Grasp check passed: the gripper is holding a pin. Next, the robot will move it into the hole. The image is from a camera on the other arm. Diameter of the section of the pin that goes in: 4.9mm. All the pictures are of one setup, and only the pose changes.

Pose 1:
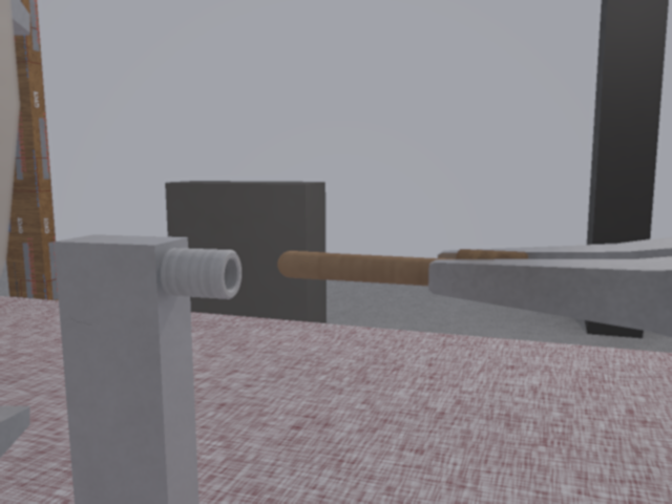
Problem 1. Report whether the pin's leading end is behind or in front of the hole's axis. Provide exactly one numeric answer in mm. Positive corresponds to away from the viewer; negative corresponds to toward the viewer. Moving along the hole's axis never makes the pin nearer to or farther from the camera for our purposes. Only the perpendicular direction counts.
-2.0
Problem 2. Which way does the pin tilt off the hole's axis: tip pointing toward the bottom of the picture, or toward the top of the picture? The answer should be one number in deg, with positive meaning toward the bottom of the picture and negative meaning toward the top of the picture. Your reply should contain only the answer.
-1
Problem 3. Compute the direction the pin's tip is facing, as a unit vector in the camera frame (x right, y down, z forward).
[-0.96, -0.05, 0.26]

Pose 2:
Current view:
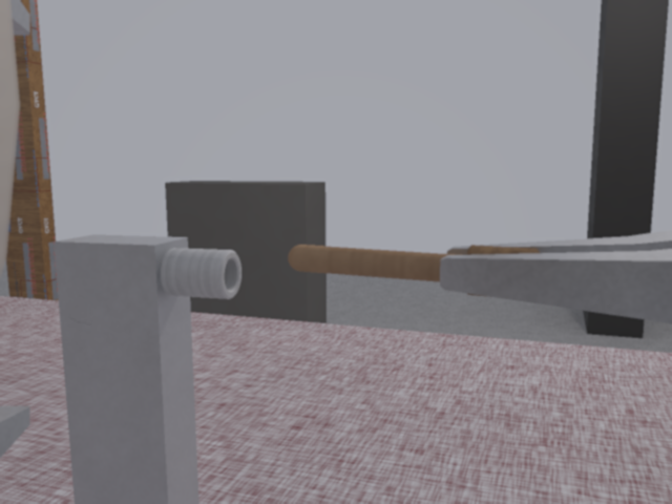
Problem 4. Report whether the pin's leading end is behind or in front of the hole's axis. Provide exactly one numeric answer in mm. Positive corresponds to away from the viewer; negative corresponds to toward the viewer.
-1.5
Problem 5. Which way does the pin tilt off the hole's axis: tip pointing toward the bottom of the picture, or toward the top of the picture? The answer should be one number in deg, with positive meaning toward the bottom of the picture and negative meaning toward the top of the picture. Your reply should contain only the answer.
-2
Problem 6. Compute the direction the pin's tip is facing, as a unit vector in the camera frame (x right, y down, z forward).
[-0.96, -0.07, 0.28]

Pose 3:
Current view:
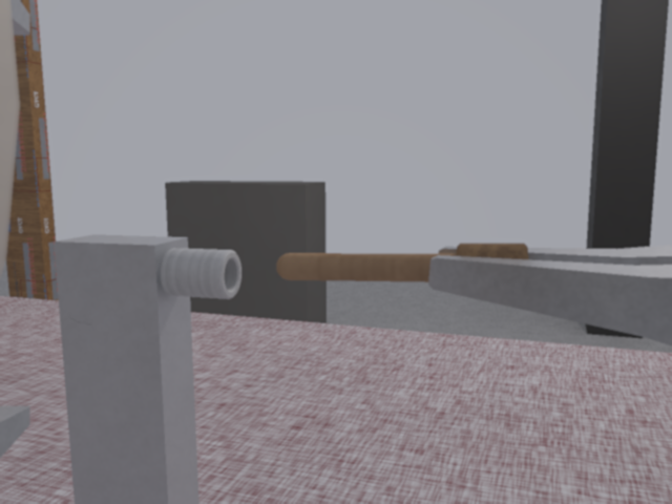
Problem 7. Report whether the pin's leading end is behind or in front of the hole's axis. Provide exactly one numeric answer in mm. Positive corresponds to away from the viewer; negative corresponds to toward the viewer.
-2.8
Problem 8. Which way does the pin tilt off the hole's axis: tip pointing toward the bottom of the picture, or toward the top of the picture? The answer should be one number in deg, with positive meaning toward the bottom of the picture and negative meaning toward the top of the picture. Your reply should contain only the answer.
2
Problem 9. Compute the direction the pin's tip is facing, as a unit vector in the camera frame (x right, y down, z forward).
[-0.97, -0.01, 0.24]

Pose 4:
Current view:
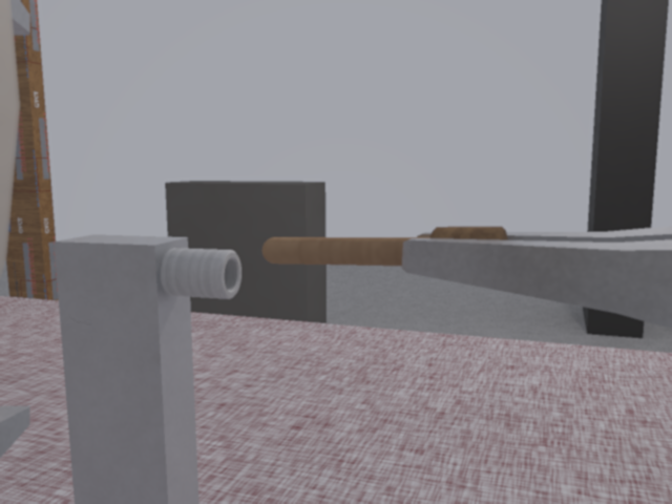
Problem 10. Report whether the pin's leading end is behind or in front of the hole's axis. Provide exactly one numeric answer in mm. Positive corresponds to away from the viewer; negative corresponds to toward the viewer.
-1.3
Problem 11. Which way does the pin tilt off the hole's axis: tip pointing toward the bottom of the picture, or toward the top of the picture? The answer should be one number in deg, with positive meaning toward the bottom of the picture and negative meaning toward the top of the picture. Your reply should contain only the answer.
1
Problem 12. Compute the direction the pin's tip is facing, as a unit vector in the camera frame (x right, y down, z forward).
[-0.93, -0.02, 0.38]

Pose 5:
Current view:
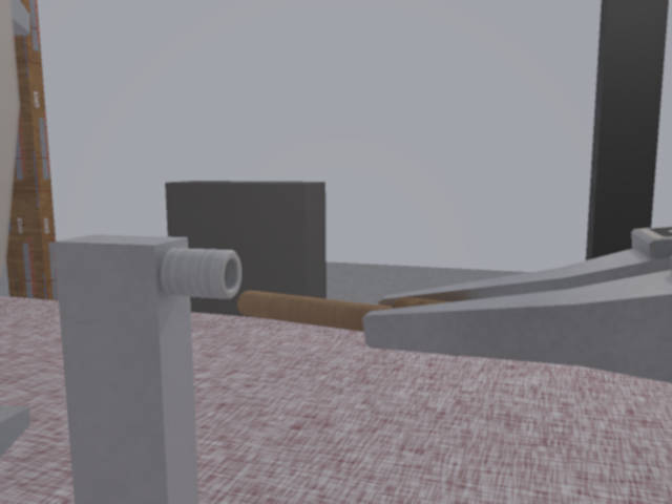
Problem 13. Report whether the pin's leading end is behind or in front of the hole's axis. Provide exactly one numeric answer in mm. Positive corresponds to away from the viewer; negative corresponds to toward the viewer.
0.5
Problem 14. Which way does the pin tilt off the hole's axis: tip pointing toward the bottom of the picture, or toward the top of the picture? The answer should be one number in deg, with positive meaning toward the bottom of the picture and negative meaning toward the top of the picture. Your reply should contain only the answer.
-3
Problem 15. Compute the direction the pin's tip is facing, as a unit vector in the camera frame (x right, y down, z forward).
[-0.89, -0.07, 0.45]

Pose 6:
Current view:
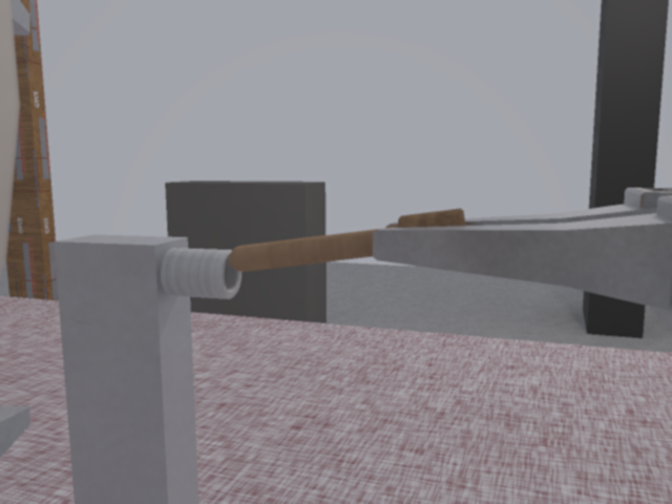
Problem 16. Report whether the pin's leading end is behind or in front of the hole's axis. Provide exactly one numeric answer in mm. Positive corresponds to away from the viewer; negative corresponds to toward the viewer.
-2.0
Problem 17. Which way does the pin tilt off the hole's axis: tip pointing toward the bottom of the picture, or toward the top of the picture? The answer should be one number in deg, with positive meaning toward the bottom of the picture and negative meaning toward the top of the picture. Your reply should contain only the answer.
9
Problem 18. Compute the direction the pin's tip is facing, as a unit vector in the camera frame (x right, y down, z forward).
[-0.98, 0.11, 0.19]

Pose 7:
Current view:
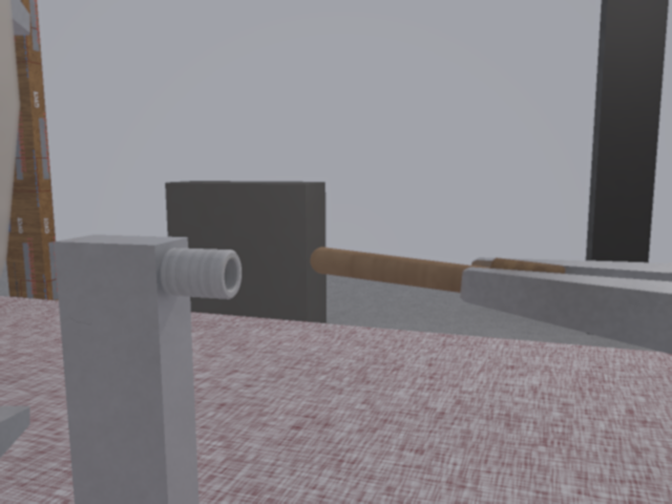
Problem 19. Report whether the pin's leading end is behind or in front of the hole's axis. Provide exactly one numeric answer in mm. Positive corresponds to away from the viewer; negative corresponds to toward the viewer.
-0.5
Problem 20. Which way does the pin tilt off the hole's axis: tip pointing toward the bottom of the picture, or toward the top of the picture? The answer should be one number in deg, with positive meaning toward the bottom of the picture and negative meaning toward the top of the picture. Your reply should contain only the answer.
-5
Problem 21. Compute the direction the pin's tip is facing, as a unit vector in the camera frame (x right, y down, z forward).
[-0.94, -0.12, 0.31]

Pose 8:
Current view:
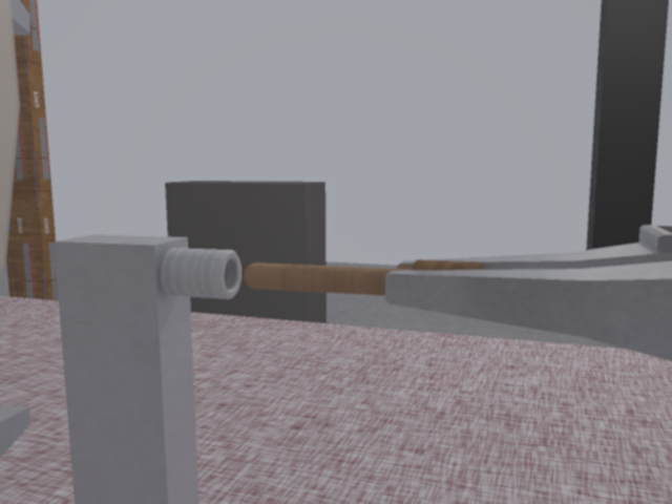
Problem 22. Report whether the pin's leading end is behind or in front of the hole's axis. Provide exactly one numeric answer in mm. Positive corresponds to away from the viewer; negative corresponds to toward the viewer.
0.0
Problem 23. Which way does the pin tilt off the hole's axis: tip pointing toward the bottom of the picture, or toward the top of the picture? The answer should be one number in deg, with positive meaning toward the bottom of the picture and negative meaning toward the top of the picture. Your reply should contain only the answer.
0
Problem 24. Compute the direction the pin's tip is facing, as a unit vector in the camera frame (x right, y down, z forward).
[-0.96, -0.04, 0.26]
